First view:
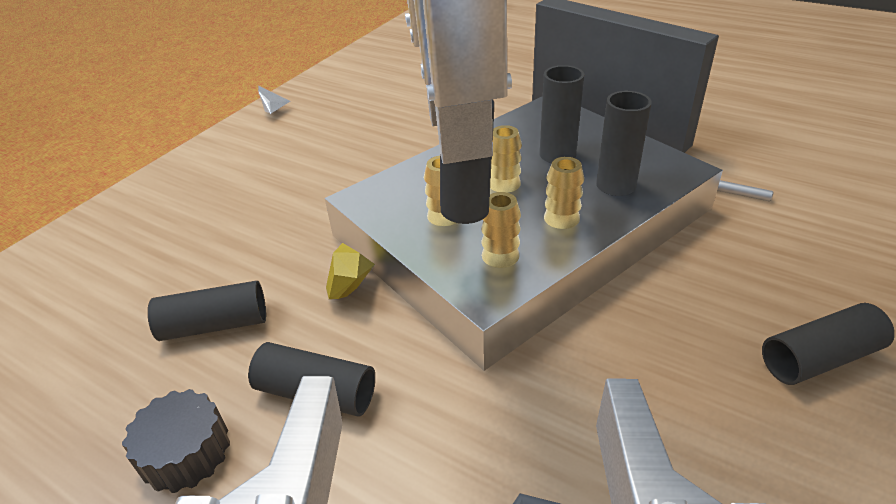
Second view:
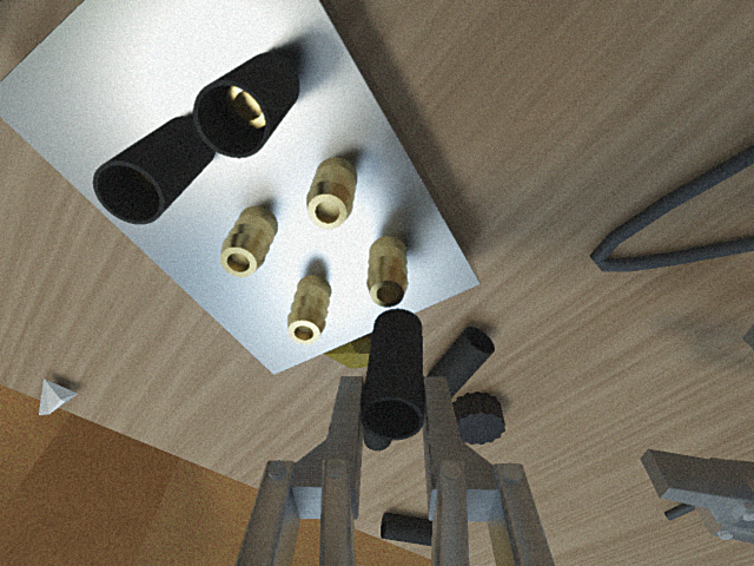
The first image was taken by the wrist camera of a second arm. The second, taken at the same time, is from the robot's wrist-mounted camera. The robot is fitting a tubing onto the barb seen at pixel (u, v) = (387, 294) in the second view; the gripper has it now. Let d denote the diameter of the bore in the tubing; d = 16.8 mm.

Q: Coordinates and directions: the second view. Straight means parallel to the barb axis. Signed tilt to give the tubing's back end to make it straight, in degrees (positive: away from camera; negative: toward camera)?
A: +4°
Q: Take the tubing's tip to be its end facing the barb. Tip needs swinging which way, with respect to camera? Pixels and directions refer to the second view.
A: Toward the camera.
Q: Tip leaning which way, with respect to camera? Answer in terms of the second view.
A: Away from the camera.
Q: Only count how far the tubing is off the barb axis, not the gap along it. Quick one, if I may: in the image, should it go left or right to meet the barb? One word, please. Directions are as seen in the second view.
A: left
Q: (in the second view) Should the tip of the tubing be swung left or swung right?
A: It should be swung left.
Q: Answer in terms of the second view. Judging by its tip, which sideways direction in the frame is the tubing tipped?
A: Right
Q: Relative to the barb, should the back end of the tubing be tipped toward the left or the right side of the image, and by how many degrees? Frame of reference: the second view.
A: Toward the right side, 3 degrees
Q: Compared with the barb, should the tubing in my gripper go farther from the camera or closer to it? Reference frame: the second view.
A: It should go closer to the camera.
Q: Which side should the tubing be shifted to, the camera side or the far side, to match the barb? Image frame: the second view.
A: The camera side, 16 mm.
